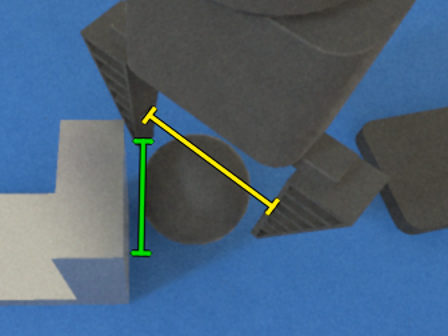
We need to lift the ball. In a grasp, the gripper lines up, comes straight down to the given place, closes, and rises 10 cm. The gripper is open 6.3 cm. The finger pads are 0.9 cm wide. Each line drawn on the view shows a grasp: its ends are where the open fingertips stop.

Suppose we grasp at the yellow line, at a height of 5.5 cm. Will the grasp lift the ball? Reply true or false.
false
